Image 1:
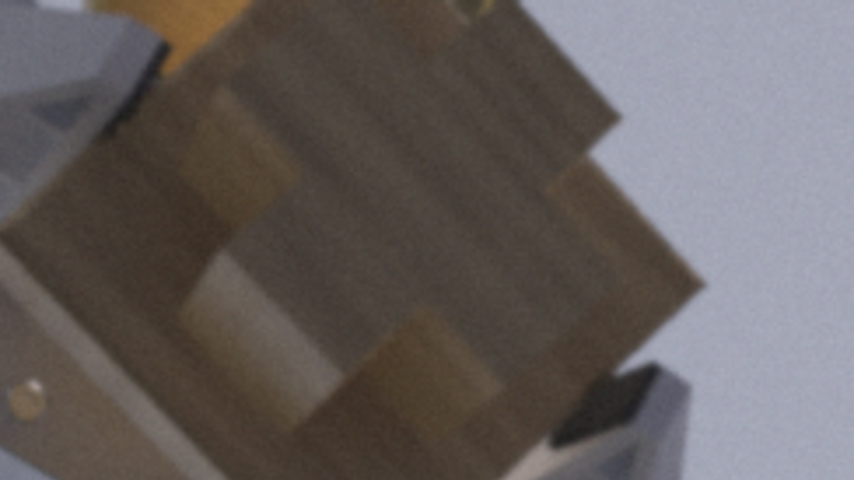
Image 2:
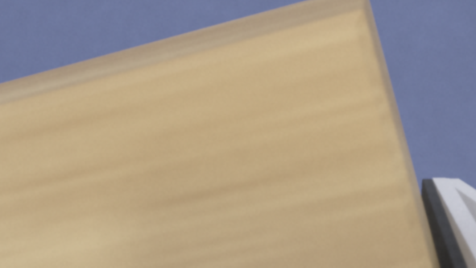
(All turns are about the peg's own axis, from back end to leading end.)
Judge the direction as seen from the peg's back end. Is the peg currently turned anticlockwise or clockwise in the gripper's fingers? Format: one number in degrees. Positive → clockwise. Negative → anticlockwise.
-16
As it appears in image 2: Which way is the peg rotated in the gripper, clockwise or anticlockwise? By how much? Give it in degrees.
Anticlockwise, 16°
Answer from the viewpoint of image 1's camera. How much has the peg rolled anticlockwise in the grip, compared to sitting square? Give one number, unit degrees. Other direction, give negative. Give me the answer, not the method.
-16
